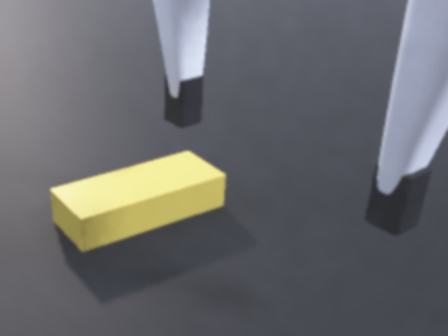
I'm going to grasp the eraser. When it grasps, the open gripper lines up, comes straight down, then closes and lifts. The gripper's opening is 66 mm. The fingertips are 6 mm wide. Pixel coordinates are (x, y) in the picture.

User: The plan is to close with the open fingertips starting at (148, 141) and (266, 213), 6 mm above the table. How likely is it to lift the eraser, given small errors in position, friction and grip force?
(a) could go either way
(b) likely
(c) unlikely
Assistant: b
